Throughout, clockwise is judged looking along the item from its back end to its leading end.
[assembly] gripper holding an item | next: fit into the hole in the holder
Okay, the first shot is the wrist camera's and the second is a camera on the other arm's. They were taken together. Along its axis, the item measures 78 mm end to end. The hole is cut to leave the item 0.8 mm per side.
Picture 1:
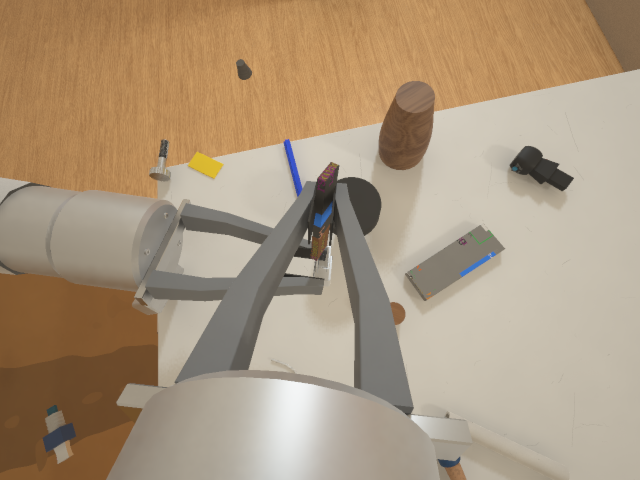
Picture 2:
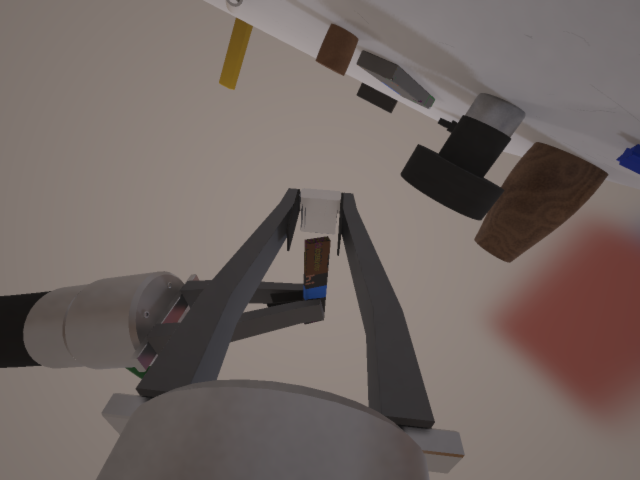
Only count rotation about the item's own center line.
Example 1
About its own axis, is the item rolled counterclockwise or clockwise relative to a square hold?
clockwise

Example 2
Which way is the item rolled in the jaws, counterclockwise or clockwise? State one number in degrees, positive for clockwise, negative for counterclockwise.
23
